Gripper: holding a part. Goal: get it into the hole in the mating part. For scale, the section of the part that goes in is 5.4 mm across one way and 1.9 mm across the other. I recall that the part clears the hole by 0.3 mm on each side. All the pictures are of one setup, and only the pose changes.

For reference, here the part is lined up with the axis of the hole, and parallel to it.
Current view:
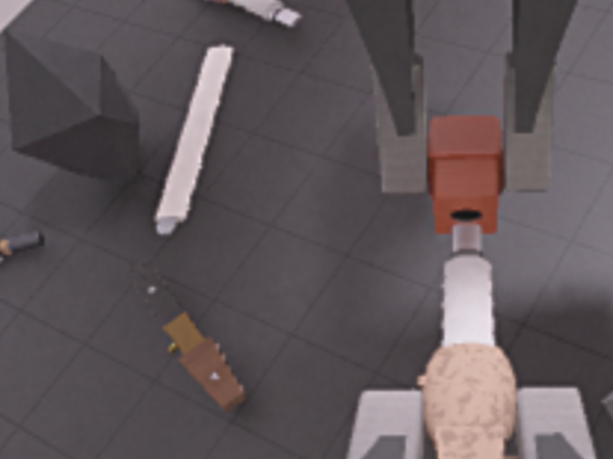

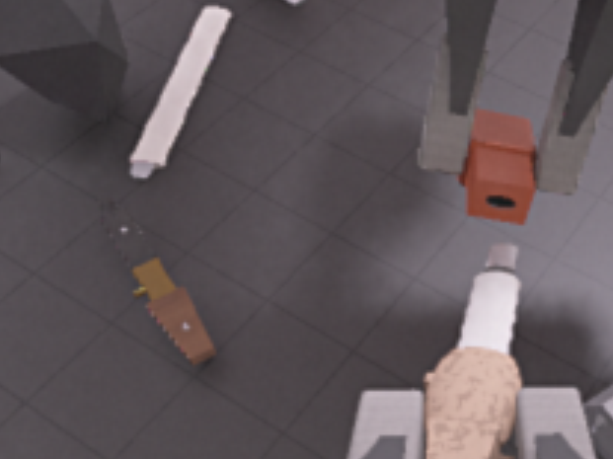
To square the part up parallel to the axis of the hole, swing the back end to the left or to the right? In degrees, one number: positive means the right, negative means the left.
9
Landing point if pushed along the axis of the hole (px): [501, 216]

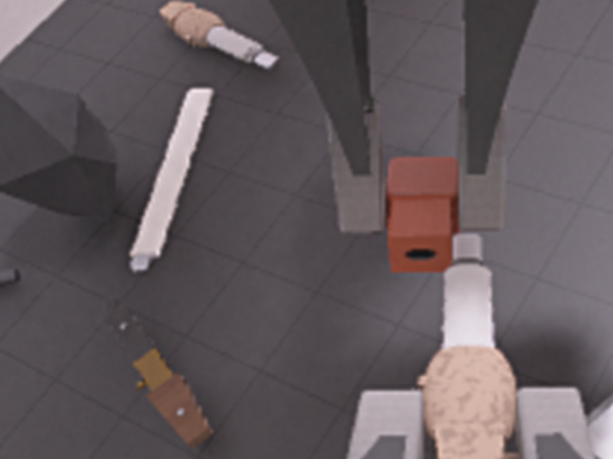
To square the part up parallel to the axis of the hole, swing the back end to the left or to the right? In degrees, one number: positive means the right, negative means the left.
0
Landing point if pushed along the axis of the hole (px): [466, 237]

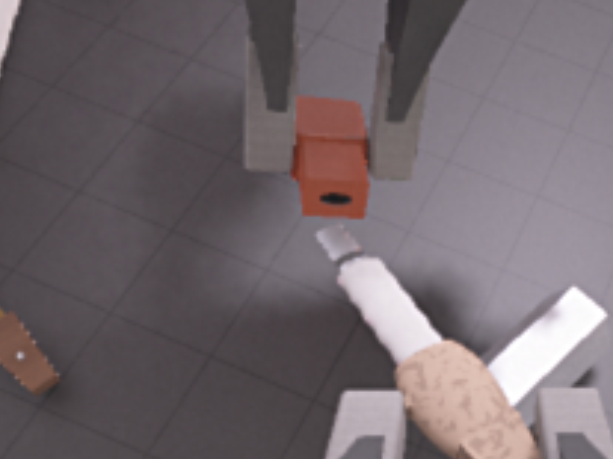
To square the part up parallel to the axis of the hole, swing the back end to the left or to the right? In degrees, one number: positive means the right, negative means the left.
-21
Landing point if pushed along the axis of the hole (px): [322, 188]

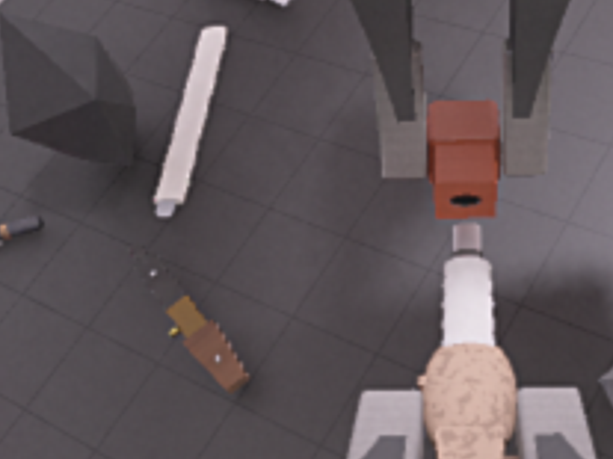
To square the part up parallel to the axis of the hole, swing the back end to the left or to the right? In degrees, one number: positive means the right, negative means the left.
1
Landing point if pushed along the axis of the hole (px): [465, 200]
